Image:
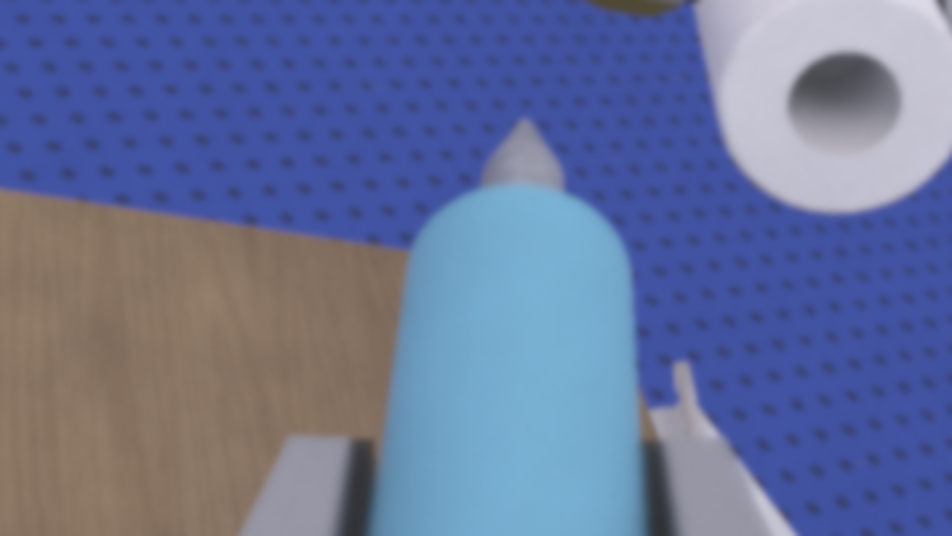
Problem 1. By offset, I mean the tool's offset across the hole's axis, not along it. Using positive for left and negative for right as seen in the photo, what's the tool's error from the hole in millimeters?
+24.3 mm
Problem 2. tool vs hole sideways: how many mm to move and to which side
24.3 mm, right
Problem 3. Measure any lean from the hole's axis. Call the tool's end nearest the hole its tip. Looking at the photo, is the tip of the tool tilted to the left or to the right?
To the right.
